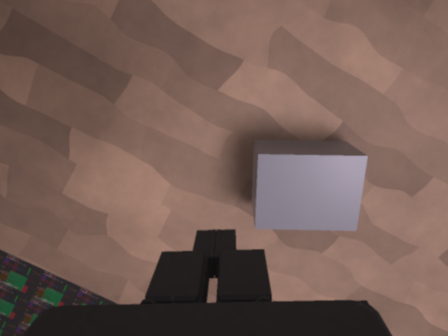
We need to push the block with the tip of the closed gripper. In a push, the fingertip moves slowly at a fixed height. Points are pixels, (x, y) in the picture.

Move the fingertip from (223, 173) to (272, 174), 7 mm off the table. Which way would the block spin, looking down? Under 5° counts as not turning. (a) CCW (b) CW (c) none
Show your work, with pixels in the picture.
In the picture, it goes mostly right.
The center of mass is at (302, 182). Projected to the push's height, it's at (298, 176).
The push's line passes through the center of mass.
Pushing right, through the center of mass, slides it with almost no turn.
Answer: c
